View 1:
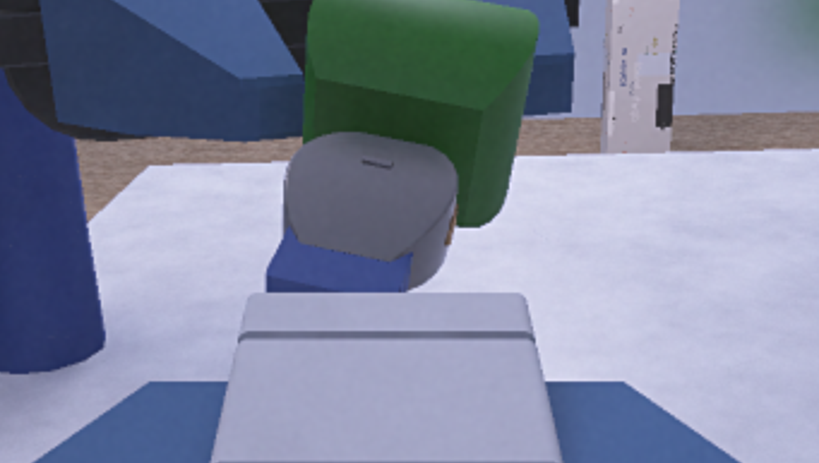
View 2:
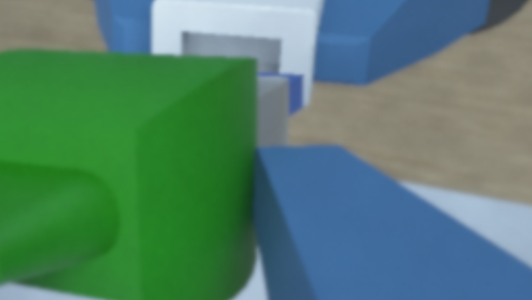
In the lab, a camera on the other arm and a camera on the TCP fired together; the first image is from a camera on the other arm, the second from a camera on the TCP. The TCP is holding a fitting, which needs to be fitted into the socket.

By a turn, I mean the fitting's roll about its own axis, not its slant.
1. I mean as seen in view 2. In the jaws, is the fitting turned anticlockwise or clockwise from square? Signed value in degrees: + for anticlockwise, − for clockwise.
1
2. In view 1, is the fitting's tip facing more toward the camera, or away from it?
toward
